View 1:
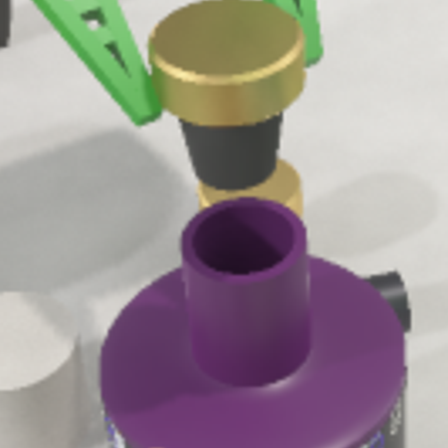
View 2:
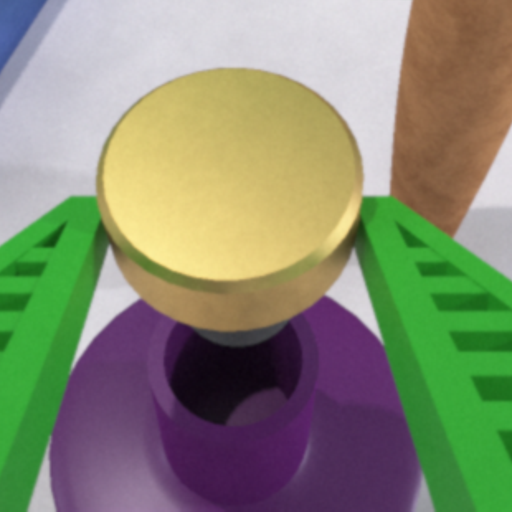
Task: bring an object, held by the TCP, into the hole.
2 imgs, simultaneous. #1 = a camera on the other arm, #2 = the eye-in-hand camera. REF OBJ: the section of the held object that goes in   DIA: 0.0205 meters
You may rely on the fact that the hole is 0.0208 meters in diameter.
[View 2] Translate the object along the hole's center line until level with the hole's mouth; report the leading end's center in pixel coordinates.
(239, 352)
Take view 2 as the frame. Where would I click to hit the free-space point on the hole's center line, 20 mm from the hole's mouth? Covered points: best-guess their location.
(231, 293)
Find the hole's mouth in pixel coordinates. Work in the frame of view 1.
(243, 238)
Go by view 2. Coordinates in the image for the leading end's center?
(237, 288)
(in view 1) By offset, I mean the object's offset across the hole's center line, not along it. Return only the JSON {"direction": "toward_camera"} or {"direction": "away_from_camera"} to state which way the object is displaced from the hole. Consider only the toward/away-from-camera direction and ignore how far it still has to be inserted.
{"direction": "toward_camera"}
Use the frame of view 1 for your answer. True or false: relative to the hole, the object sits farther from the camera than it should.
False
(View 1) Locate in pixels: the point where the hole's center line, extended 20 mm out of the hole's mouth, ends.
(237, 161)
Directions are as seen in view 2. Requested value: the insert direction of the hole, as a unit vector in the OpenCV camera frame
[0.01, 0.63, 0.78]
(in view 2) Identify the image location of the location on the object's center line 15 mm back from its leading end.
(233, 232)
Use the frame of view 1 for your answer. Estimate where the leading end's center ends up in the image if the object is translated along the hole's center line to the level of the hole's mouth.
(241, 242)
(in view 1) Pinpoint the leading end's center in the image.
(234, 165)
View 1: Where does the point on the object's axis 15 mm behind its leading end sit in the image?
(230, 101)
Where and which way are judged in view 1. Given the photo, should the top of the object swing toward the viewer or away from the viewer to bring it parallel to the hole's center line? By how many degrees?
3° toward
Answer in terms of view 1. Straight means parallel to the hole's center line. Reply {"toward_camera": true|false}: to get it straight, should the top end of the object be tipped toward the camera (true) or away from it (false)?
{"toward_camera": true}
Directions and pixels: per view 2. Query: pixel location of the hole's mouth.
(233, 357)
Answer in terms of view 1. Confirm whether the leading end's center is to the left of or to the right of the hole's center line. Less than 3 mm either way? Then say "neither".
neither
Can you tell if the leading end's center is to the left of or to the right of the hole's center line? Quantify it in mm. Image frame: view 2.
0.9 mm right
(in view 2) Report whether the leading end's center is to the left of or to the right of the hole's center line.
Right
